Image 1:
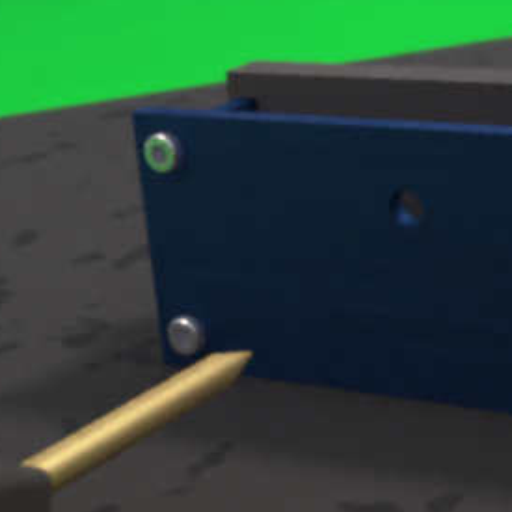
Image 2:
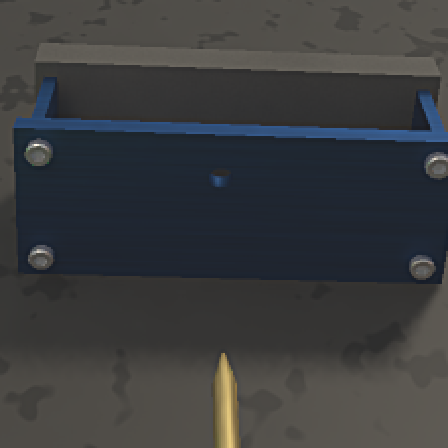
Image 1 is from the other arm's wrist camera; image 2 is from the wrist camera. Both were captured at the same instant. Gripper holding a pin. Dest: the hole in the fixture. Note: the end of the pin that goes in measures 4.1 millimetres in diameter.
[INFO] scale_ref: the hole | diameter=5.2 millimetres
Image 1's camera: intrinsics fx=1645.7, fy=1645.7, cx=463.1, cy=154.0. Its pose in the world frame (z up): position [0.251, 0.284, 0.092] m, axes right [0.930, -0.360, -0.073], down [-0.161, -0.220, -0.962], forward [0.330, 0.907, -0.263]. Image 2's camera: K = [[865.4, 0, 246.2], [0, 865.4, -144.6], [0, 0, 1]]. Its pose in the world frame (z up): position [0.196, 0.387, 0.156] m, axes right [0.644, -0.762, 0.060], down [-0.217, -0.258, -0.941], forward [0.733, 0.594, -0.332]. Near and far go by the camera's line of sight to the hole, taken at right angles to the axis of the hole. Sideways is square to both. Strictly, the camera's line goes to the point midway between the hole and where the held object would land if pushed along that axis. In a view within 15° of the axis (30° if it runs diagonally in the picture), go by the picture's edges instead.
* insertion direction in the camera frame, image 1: [0.45, -0.27, 0.85]
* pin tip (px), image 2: [223, 354]
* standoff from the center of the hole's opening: 38.8 mm
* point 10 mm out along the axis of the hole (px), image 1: [367, 231]
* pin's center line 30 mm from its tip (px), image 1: [82, 452]
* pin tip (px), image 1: [249, 353]

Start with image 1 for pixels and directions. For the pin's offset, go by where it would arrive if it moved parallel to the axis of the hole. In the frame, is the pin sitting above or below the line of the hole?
Below

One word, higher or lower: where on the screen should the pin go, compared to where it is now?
higher
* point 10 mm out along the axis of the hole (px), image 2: [220, 211]
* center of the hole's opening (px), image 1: [405, 208]
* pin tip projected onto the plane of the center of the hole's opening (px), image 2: [222, 198]
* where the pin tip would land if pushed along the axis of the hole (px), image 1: [413, 246]

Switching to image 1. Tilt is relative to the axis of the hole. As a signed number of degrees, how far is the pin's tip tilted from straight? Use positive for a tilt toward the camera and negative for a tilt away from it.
-3°

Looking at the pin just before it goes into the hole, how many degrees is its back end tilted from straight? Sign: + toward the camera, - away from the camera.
+3°
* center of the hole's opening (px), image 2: [220, 178]
